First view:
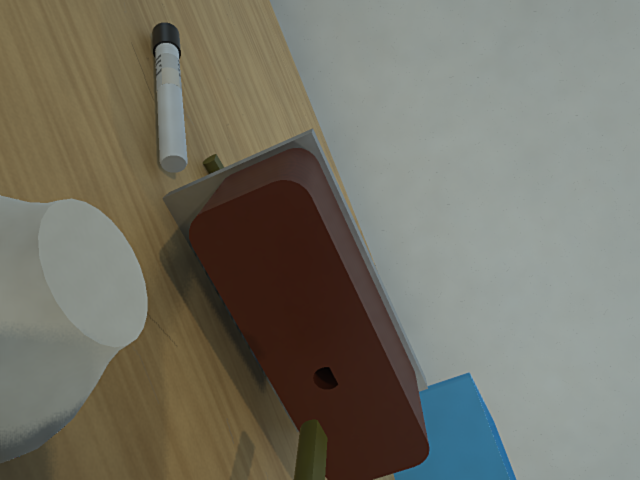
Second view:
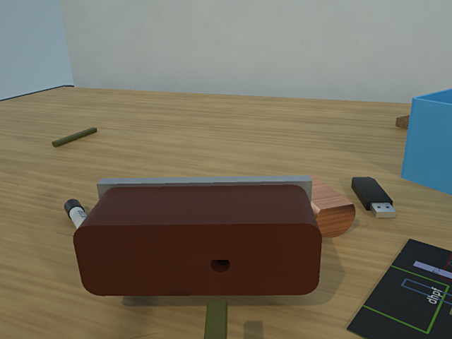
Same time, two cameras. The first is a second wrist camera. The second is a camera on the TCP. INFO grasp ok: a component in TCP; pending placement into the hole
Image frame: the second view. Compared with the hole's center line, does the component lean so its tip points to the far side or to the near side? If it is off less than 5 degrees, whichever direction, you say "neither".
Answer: neither
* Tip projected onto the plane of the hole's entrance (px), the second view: (220, 269)
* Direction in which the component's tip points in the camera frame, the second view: [0.01, -0.40, 0.92]
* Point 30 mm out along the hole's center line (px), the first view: (322, 458)

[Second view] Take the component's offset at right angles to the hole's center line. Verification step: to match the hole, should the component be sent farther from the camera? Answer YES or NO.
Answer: NO

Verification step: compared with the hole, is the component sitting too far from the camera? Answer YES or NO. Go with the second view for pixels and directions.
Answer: YES
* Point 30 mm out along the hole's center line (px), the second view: (215, 320)
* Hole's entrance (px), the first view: (326, 378)
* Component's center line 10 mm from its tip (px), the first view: (311, 462)
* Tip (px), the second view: (217, 305)
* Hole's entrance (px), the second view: (220, 264)

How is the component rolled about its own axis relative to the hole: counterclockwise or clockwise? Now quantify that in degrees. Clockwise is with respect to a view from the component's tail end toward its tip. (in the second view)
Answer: 0 degrees
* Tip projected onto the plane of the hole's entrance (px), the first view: (318, 381)
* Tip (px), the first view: (314, 431)

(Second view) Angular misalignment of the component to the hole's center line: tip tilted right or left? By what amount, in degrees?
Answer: Left, 1 degree

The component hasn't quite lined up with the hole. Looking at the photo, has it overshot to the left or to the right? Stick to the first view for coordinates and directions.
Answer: It has overshot to the left.

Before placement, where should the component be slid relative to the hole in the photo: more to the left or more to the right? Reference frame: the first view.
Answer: It should be slid more to the right.
